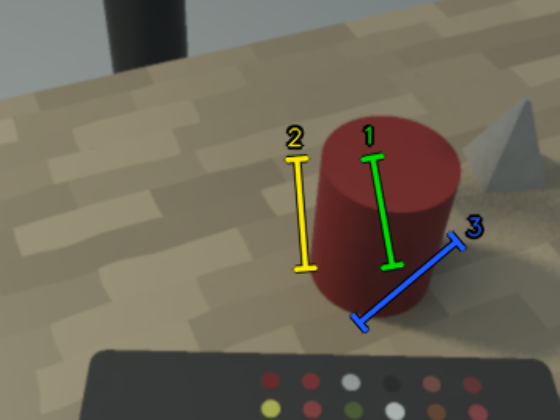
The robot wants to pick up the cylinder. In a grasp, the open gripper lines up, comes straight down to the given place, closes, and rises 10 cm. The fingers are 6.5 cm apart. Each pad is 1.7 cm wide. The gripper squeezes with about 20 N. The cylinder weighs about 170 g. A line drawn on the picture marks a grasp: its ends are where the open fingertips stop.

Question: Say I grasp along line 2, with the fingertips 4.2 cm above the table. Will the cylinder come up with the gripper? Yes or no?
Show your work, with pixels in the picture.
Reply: Open fingertips: (296, 159) and (305, 268)
Way in: clear.
The fingers overlap it by 3.0 cm from their tips.
They meet a corner or a slope.
That's too steep for friction to hold.
Answer: No
